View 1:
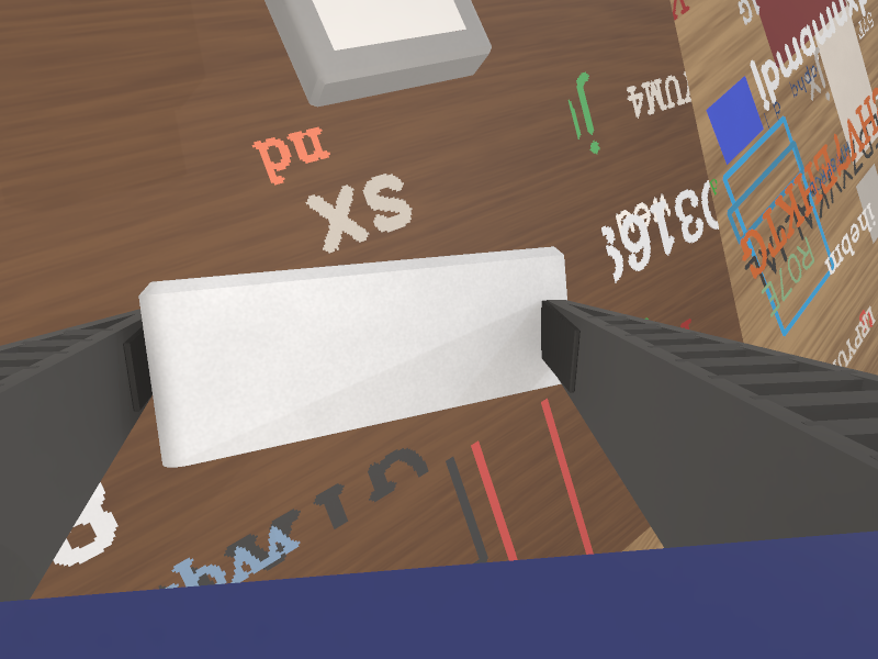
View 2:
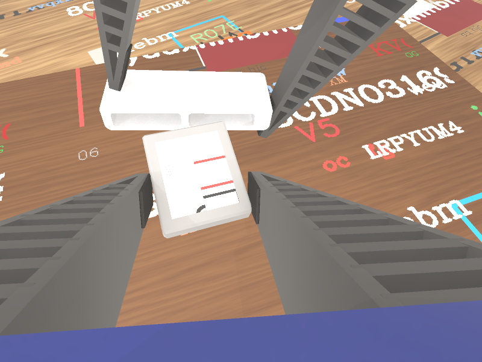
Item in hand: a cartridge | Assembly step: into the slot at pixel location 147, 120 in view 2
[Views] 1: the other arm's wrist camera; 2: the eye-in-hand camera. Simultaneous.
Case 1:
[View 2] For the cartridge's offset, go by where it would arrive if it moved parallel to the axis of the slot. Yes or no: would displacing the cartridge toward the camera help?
No
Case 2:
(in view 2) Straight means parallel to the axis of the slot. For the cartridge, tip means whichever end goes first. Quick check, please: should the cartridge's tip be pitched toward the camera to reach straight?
No
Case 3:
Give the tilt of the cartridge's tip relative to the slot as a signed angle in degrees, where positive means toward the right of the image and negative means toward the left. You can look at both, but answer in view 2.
-15°
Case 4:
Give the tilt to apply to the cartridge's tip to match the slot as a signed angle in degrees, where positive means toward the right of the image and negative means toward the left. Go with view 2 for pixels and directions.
+15°
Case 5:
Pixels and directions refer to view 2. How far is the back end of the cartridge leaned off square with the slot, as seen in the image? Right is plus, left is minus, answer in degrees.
15°
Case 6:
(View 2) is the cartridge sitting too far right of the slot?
yes
